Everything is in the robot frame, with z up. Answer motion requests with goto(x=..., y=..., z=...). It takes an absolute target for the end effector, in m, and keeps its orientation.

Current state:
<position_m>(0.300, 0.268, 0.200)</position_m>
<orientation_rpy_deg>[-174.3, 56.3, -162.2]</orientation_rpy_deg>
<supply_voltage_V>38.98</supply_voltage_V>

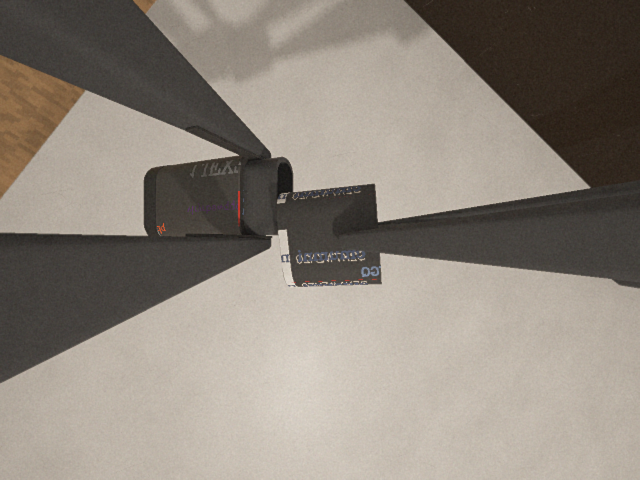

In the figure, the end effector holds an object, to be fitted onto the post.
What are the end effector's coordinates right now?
(0.300, 0.268, 0.200)
